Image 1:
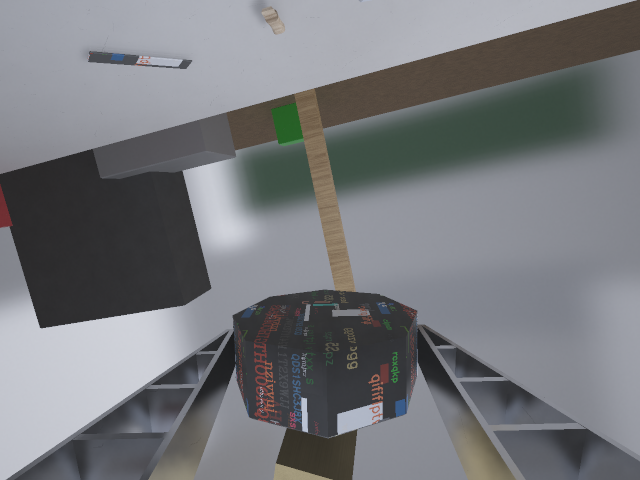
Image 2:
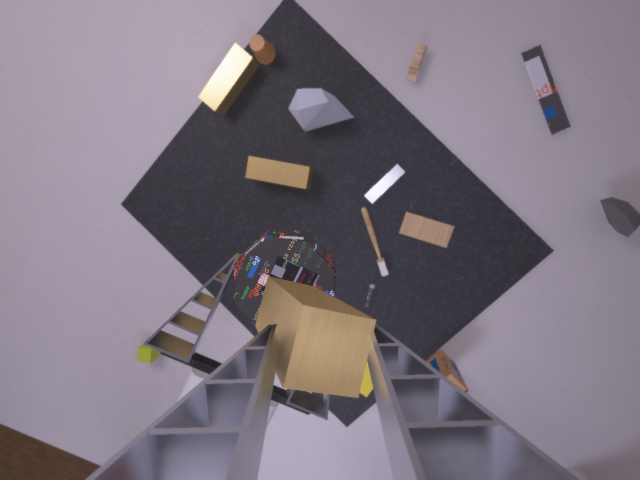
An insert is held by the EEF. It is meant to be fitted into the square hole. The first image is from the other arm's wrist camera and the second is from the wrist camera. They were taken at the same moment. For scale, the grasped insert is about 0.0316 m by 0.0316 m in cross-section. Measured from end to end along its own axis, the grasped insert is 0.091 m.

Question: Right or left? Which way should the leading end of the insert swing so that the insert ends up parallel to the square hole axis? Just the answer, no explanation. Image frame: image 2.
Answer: Right
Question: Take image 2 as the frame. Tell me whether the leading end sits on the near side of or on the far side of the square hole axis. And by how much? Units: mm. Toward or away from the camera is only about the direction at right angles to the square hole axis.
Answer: 2.7 mm to the far side
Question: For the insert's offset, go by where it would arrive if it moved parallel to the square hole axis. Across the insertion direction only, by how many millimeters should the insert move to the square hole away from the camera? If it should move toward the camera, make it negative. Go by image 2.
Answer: -2.7 mm
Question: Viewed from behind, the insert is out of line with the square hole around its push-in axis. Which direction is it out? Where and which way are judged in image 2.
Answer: Counterclockwise
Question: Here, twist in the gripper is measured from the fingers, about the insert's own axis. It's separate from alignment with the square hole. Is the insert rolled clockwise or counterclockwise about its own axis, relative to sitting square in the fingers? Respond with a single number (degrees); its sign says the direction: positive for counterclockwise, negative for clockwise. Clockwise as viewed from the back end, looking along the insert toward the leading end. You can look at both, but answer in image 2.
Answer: -16
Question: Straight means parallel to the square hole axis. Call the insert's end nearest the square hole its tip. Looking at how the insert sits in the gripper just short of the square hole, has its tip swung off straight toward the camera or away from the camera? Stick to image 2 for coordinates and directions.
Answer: Its tip has swung 16° away from the camera.
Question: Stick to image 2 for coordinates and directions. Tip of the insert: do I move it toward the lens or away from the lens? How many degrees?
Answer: Toward the lens, 16°
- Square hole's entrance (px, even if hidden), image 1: [320, 374]
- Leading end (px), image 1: [320, 438]
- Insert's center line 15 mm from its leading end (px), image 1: [316, 460]
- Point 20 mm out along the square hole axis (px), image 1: [321, 417]
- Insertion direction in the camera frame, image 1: [-0.03, -1.00, -0.09]
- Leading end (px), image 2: [285, 305]
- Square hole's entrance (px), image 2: [289, 285]
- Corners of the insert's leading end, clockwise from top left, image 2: [267, 276], [314, 286], [302, 334], [255, 325]
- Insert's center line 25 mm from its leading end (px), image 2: [294, 314]
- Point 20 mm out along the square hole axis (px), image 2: [287, 296]
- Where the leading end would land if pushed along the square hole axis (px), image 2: [289, 288]
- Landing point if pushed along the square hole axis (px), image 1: [318, 377]
